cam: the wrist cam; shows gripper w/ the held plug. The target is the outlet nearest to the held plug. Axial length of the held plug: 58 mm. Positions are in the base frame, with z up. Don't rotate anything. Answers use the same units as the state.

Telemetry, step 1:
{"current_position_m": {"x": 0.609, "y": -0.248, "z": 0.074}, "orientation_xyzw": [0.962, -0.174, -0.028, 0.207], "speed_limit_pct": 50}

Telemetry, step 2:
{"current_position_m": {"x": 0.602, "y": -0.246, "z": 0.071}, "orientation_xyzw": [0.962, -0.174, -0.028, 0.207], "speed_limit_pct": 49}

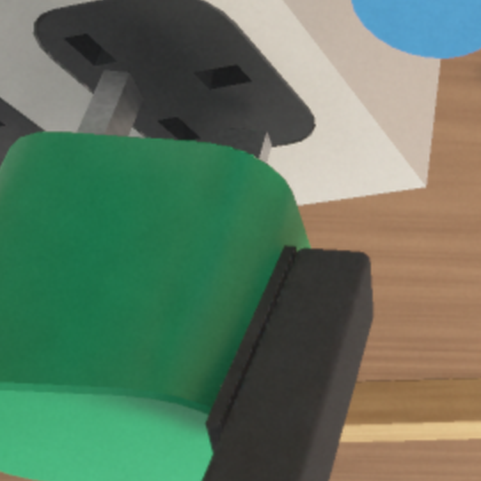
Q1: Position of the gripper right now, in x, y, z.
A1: {"x": 0.602, "y": -0.246, "z": 0.071}
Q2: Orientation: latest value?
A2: [0.962, -0.174, -0.028, 0.207]
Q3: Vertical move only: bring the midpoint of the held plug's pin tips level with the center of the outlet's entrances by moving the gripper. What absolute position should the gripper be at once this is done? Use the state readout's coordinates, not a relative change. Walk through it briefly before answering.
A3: Now at {"x": 0.602, "y": -0.246, "z": 0.071}
Move by {"x": 0.000, "y": 0.000, "z": -0.005}
x: 0.602 + 0.000 = 0.602
y: -0.246 + 0.000 = -0.246
z: 0.071 - 0.005 = 0.066
So: {"x": 0.602, "y": -0.246, "z": 0.066}
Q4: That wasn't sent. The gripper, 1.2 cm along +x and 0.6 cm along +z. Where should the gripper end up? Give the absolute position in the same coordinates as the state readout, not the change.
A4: {"x": 0.614, "y": -0.246, "z": 0.077}
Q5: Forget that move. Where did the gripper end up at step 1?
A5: {"x": 0.609, "y": -0.248, "z": 0.074}
